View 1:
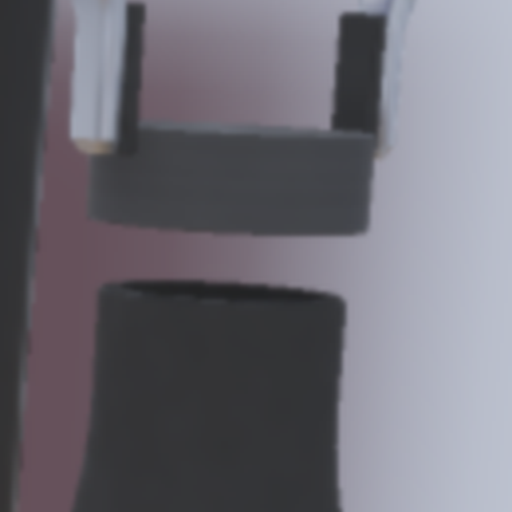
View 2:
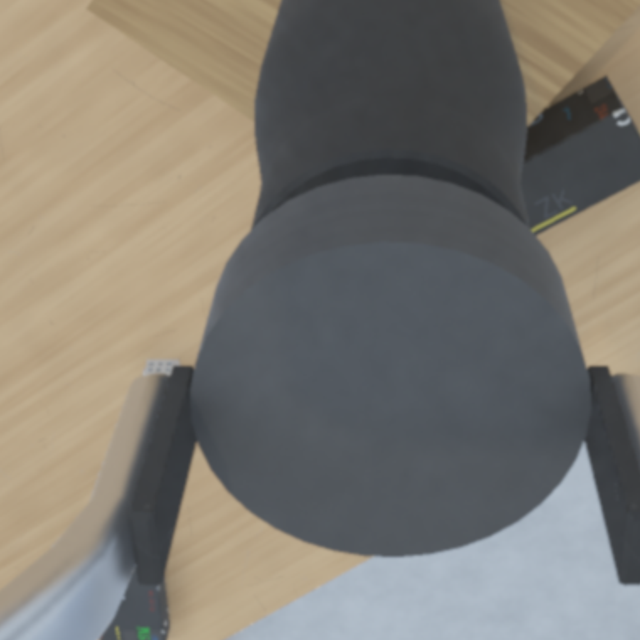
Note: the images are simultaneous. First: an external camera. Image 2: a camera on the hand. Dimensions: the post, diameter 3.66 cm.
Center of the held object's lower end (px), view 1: (226, 224)
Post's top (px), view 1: (222, 291)
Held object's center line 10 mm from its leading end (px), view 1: (231, 154)
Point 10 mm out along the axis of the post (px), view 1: (227, 221)
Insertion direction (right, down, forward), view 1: [-0.05, 0.96, 0.29]
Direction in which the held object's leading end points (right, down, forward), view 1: [-0.05, 0.96, 0.29]
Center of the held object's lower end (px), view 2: (390, 331)
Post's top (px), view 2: (390, 283)
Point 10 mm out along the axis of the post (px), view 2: (390, 333)
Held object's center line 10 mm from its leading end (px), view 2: (390, 389)
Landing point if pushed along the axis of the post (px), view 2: (390, 283)
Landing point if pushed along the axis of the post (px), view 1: (222, 291)
